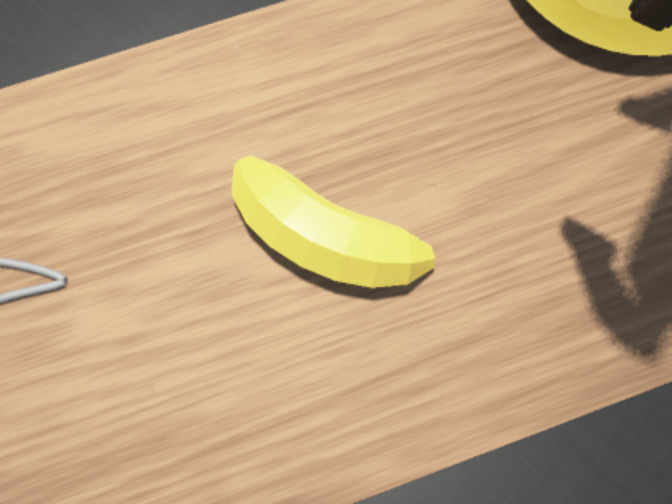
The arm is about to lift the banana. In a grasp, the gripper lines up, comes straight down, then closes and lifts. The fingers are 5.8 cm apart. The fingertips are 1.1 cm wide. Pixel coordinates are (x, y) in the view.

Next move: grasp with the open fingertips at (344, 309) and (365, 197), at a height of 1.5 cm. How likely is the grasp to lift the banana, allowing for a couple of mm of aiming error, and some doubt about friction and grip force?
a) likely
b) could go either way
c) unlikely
b
